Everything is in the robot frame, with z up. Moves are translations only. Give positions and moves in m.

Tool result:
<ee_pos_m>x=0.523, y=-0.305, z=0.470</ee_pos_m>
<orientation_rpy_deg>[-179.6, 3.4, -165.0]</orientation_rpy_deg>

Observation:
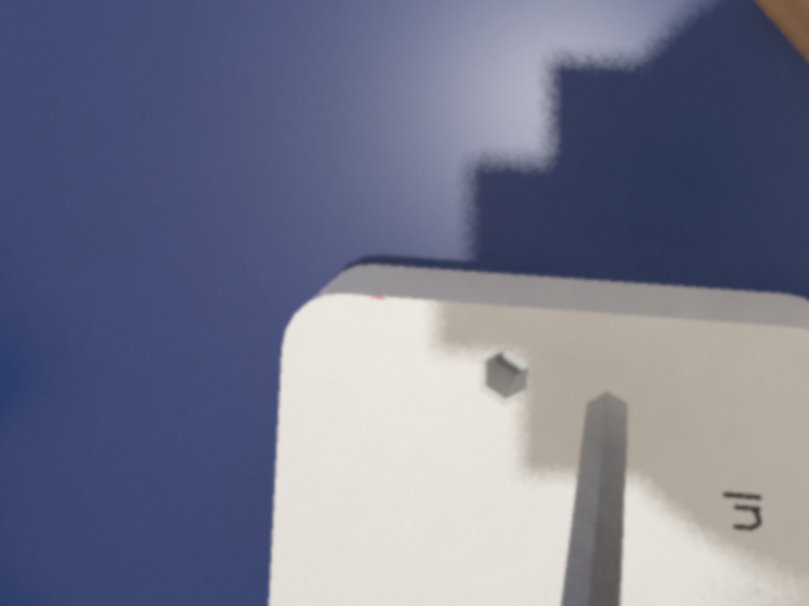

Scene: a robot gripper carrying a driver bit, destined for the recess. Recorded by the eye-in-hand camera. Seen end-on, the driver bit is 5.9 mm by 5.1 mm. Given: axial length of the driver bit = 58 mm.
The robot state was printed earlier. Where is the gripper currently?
x=0.523, y=-0.305, z=0.470
